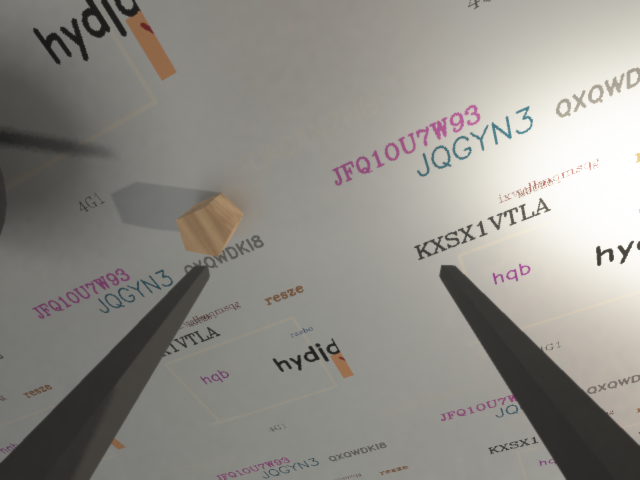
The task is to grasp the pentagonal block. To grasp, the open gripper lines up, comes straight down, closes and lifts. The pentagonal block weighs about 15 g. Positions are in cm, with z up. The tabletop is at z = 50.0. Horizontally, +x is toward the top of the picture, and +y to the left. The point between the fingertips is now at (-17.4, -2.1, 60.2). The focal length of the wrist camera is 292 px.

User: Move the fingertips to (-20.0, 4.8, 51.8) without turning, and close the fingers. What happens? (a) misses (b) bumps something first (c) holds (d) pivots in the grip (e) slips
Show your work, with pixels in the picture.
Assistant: Open fingertips: (157, 238) and (287, 238)
Their height above the table: 1.8 cm
Way in: clear.
The fingers overlap it by 1.4 cm from their tips.
Width at the pads: 2.5 cm
Once gripped, the pads press on it about 20° from head-on.
Weight: about 15 g
Center of mass: (211, 224), 1.0 cm horizontally from the middle of where it's gripped
The pads can hold that.
Answer: c

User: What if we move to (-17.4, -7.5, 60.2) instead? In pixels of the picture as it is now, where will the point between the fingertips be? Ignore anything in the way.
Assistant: (463, 270)

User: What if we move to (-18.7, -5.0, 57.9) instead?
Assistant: (385, 267)

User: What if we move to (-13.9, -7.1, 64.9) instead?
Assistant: (596, 238)

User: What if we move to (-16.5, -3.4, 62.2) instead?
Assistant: (364, 278)
